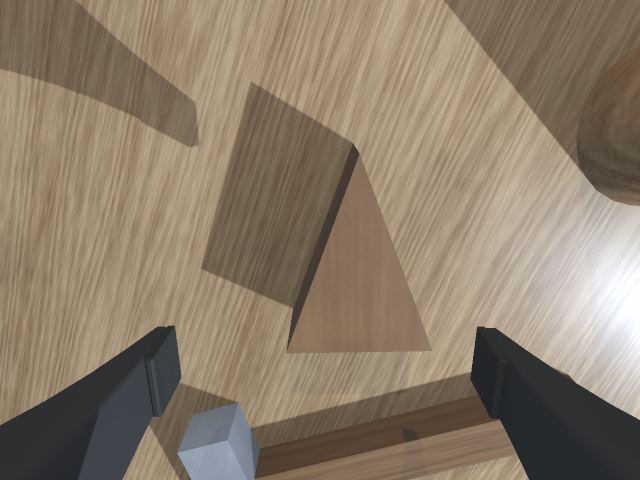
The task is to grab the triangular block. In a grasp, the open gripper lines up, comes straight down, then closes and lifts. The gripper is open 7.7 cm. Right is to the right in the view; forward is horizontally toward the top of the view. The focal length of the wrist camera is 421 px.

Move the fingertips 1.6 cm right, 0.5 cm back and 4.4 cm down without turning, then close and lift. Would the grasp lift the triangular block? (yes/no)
no
